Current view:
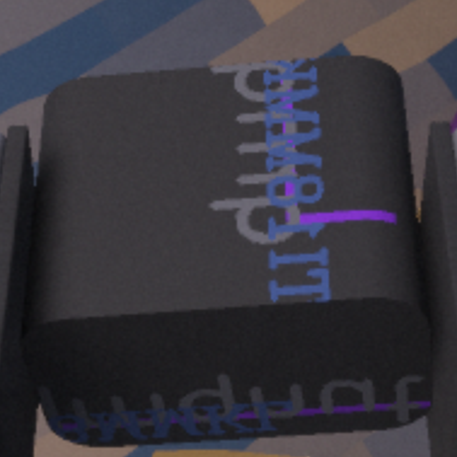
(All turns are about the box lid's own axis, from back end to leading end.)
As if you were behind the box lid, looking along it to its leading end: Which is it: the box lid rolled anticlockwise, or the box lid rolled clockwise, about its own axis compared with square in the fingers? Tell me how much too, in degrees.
anticlockwise, 6°
